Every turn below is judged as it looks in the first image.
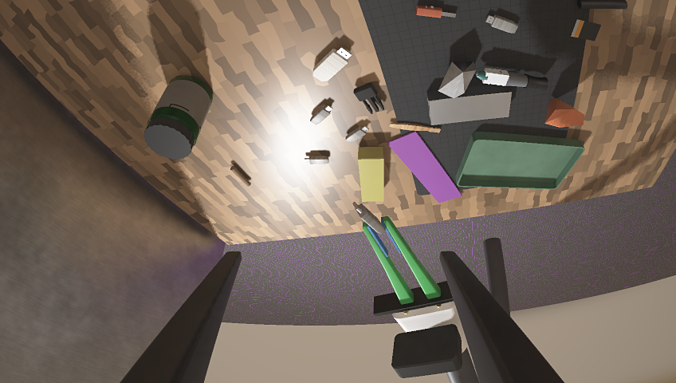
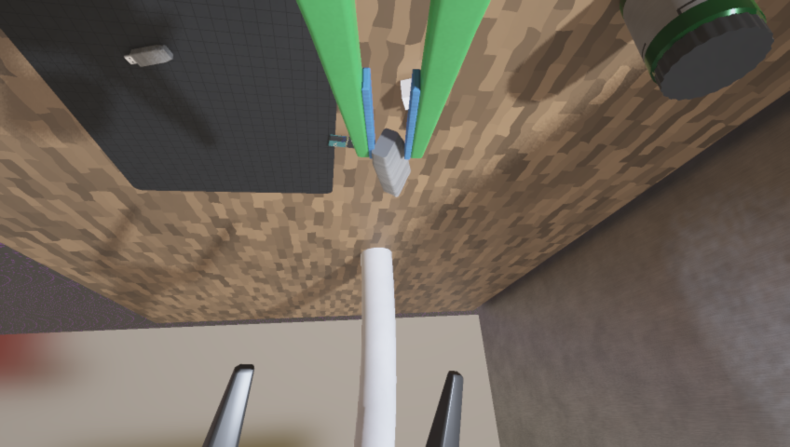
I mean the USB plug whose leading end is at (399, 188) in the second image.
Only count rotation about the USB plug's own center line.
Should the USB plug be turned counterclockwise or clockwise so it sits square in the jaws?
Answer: clockwise
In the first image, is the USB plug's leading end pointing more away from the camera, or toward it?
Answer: toward
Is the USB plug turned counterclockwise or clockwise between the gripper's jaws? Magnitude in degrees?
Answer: counterclockwise, 26 degrees
